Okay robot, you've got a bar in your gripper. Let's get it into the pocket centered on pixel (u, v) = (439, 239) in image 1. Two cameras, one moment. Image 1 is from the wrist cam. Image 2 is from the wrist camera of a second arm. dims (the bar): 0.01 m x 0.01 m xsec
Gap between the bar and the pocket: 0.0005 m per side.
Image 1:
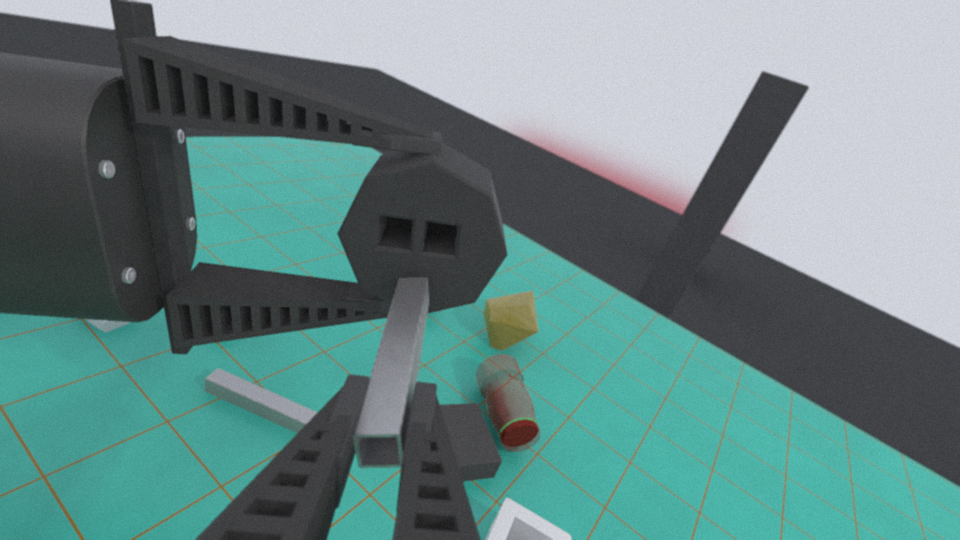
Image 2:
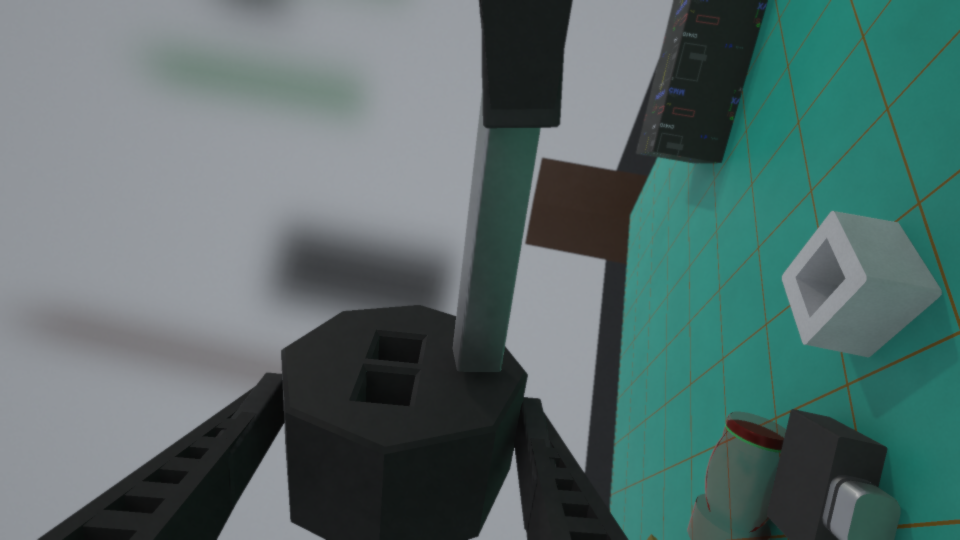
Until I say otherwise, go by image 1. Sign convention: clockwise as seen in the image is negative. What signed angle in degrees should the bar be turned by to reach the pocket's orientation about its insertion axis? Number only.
-9

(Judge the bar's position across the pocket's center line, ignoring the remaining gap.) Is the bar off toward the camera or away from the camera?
away from the camera

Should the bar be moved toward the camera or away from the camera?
toward the camera

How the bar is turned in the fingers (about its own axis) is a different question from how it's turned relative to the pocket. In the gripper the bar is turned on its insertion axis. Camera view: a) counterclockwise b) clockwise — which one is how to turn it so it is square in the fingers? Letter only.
b

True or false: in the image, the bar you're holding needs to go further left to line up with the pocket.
False

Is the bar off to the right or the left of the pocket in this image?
The left

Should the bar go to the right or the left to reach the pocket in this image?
The right
